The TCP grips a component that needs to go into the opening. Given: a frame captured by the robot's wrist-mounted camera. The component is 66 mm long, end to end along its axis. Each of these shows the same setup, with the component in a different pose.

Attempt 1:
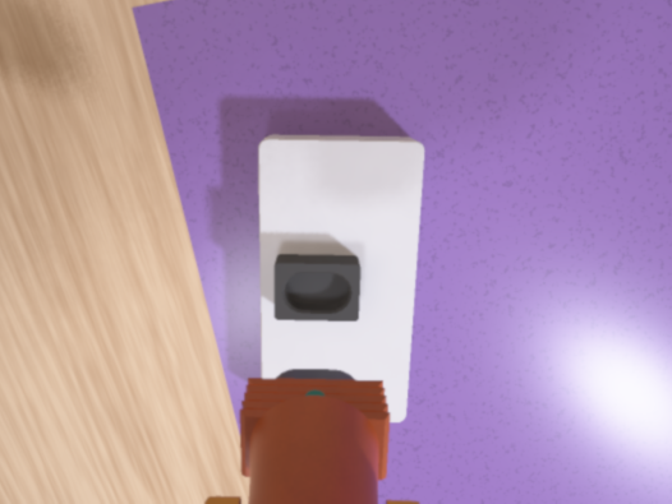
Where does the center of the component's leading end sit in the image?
(315, 392)
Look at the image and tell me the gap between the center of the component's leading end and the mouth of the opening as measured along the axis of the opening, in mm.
67.8 mm

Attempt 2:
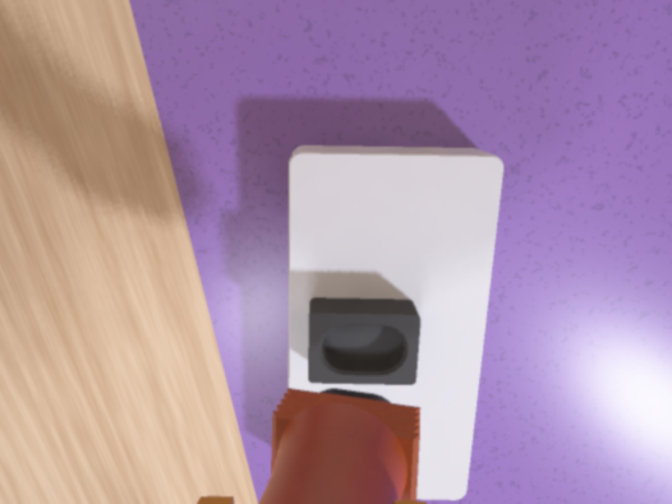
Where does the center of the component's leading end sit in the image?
(354, 416)
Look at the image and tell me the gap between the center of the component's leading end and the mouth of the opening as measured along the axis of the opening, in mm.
24.7 mm

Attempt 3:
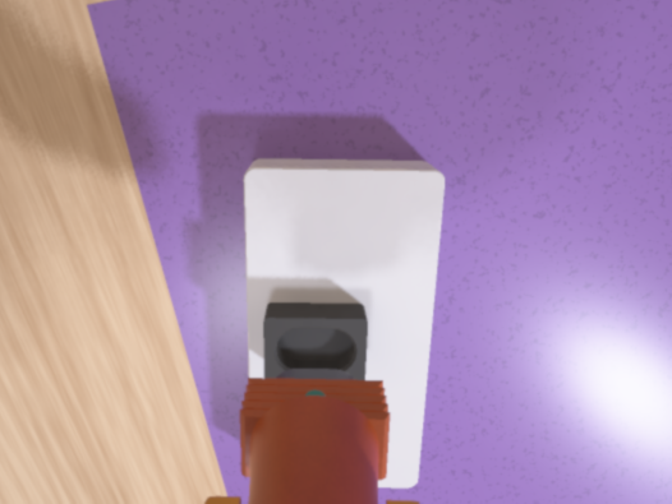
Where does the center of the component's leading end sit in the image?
(315, 392)
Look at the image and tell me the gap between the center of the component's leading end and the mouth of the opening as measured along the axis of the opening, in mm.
32.4 mm

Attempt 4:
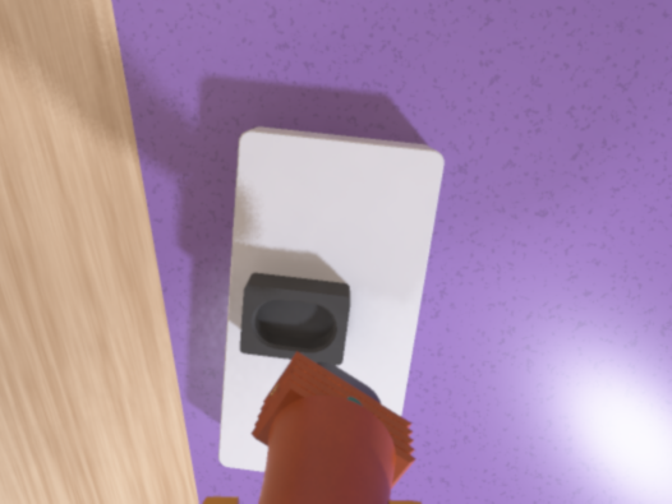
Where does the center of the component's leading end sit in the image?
(338, 395)
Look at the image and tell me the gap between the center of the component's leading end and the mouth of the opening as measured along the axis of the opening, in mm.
29.4 mm

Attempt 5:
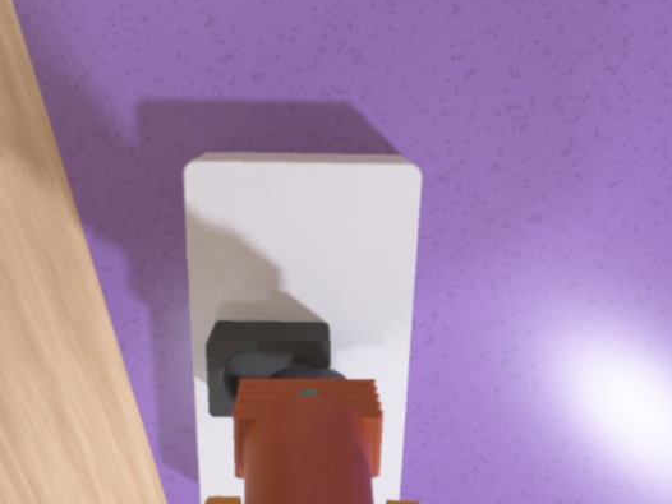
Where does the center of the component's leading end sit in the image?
(307, 392)
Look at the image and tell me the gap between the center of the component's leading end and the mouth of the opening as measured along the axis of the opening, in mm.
6.3 mm

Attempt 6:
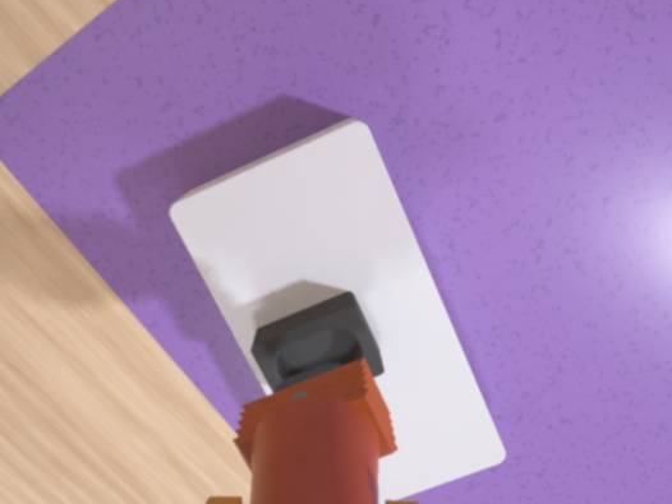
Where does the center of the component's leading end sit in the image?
(316, 393)
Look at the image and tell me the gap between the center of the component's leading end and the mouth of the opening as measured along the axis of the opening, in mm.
17.2 mm

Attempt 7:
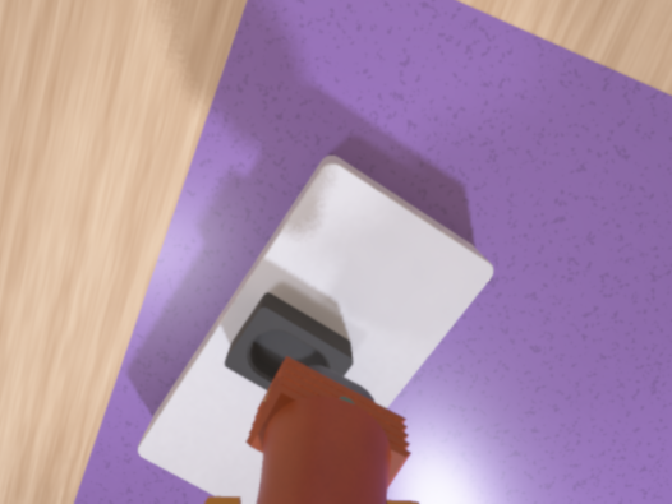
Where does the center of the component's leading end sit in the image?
(332, 397)
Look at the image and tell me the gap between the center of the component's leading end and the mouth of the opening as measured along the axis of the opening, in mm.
23.2 mm

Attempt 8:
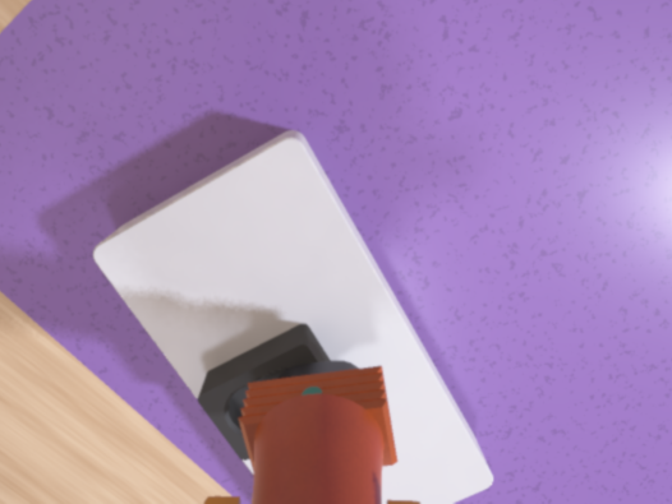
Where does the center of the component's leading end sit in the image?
(320, 385)
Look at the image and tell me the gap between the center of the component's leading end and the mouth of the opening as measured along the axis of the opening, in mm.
1.3 mm
